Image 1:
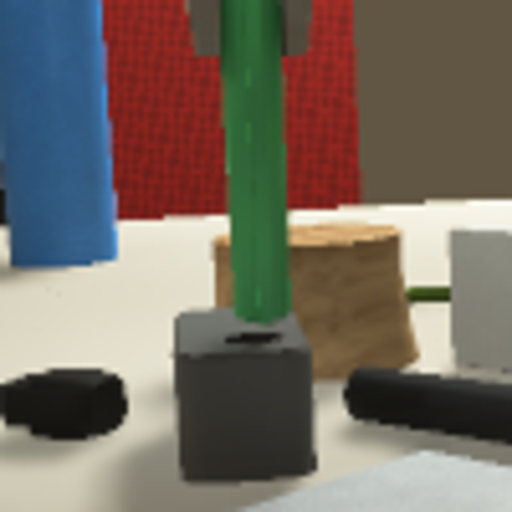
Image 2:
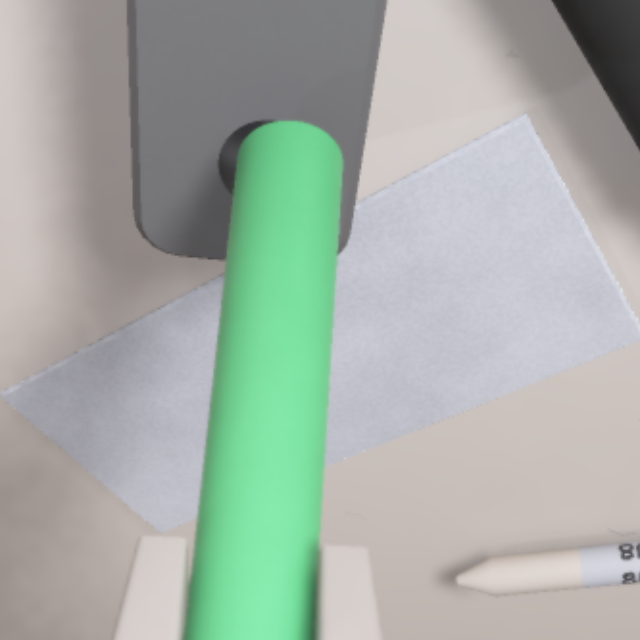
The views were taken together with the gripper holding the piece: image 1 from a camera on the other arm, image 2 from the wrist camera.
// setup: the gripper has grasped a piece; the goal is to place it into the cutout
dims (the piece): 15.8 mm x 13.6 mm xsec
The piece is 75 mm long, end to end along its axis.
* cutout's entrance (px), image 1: (253, 338)
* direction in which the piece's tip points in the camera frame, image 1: [0.03, 0.93, 0.36]
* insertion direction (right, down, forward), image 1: [0.05, 0.98, 0.20]
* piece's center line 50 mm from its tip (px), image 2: (261, 497)
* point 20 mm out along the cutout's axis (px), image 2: (259, 264)
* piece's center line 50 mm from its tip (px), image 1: (253, 101)
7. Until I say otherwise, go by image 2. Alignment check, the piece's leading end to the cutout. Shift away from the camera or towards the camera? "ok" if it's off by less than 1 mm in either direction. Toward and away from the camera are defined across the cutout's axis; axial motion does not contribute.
away
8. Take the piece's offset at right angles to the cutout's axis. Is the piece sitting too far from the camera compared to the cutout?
No
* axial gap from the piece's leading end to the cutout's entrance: 4.8 mm
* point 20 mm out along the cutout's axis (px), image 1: (248, 252)
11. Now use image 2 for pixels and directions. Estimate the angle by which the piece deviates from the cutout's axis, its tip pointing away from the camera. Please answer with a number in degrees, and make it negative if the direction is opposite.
-10
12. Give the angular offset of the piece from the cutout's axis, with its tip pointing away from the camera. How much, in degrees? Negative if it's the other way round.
-10
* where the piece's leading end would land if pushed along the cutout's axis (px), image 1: (264, 333)
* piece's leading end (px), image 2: (290, 159)
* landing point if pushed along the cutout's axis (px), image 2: (292, 137)
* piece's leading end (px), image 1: (262, 313)
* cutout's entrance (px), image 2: (269, 167)
